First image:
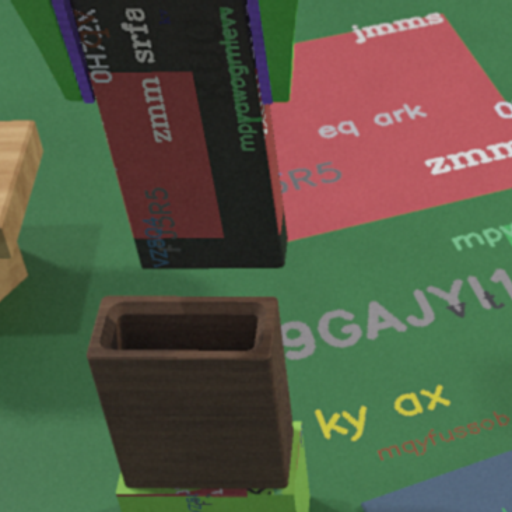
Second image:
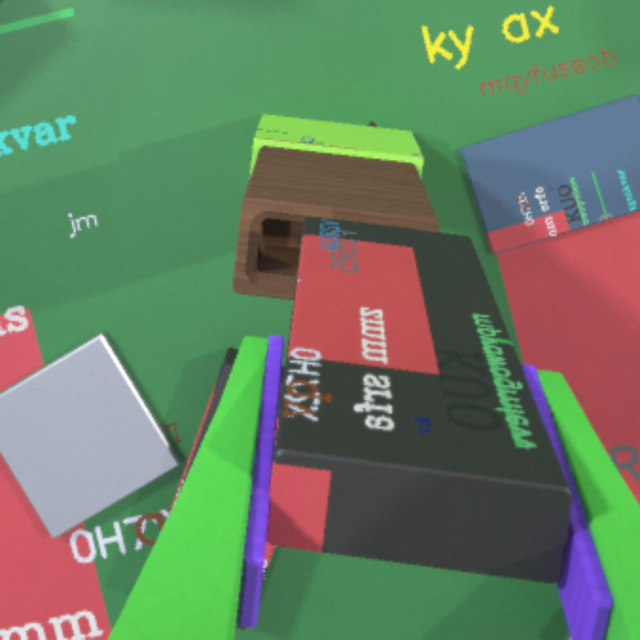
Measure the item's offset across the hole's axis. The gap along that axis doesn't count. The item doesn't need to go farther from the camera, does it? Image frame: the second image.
Yes, it does.

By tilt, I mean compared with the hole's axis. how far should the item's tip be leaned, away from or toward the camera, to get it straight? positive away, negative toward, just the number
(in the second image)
+2°

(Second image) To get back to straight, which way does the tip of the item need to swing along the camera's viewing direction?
Away from the camera

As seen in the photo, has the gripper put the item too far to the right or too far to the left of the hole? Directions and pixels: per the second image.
It has put it too far to the right.
